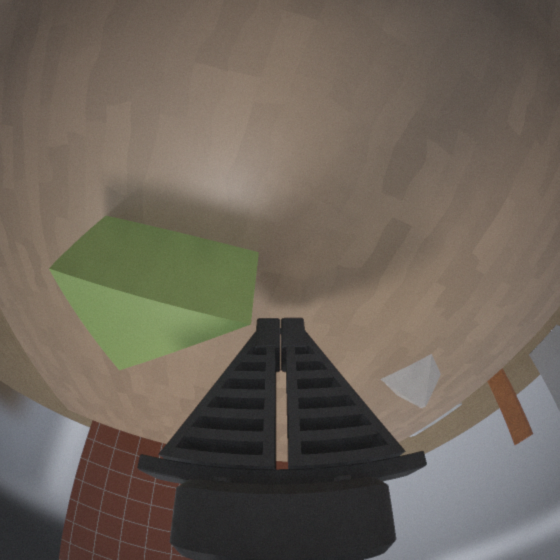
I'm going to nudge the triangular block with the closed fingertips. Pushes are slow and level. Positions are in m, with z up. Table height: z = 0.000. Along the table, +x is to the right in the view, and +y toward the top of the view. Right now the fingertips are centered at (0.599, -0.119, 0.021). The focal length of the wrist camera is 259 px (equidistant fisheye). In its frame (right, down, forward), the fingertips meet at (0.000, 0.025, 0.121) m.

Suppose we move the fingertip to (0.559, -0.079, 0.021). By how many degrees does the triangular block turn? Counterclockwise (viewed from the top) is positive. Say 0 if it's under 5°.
51
